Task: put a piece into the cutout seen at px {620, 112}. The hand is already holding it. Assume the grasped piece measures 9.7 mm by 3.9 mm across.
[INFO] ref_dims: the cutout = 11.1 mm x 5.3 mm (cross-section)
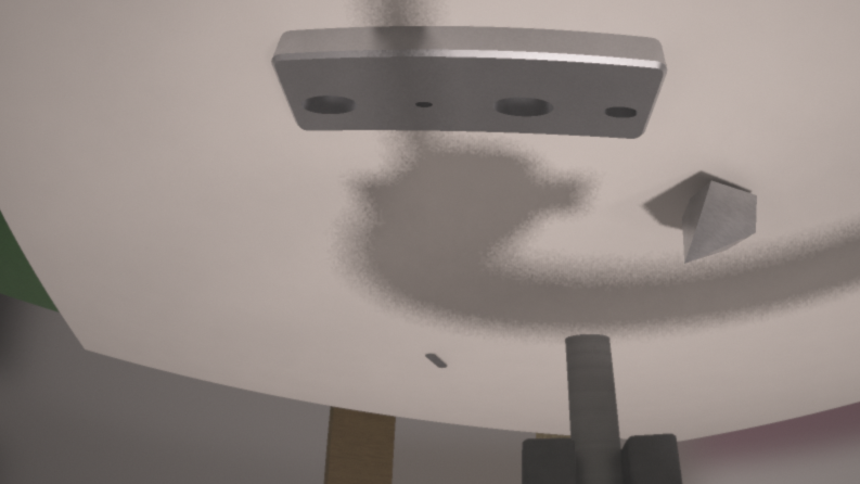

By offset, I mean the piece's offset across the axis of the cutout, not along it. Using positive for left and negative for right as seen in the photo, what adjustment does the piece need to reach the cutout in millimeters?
-13.2 mm
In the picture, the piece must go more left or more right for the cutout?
More right
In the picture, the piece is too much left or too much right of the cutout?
Too much left
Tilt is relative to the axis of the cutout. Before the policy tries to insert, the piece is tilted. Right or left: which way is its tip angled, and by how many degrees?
Left, 3 degrees
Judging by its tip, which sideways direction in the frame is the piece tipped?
Left
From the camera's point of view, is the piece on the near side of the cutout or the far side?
The near side.
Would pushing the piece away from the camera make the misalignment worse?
No
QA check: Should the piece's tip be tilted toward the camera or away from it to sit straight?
The tip should be tilted 13° toward the camera.
